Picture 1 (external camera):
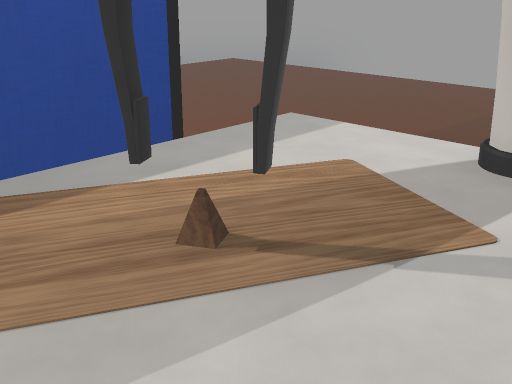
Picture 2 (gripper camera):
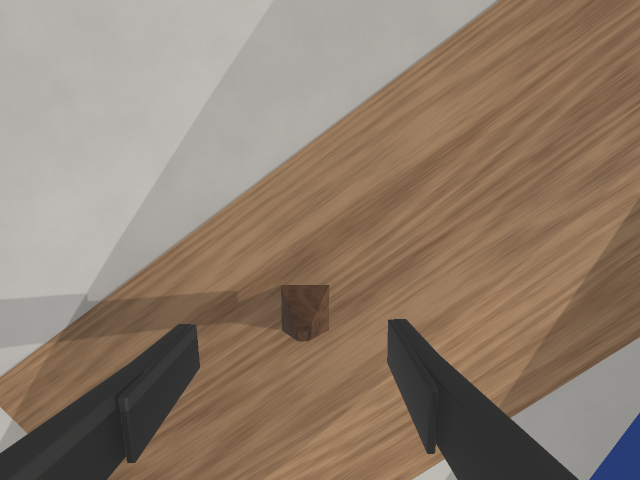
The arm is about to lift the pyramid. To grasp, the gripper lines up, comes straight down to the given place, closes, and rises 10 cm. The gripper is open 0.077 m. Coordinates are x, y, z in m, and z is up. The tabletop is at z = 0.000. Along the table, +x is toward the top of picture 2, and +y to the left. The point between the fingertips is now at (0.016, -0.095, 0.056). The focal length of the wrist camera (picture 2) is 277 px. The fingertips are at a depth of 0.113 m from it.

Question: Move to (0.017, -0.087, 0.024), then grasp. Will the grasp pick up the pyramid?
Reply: Yes.
